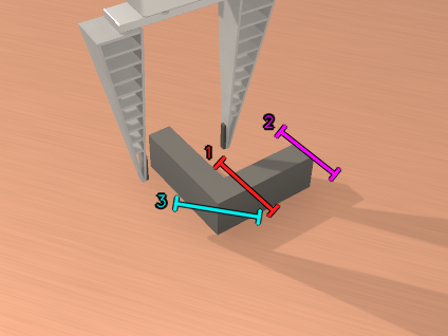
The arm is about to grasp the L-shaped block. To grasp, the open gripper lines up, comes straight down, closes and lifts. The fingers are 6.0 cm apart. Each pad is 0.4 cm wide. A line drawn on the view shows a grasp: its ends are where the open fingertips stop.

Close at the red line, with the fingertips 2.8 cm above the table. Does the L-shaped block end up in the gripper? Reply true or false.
true
